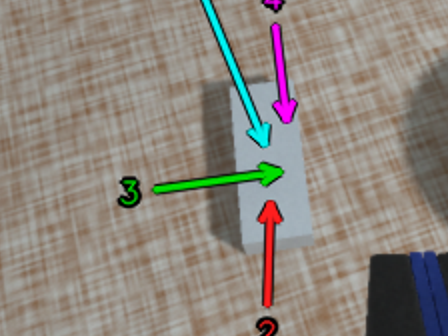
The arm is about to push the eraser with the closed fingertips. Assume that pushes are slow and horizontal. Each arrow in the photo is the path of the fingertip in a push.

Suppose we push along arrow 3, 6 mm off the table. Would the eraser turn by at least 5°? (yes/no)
yes
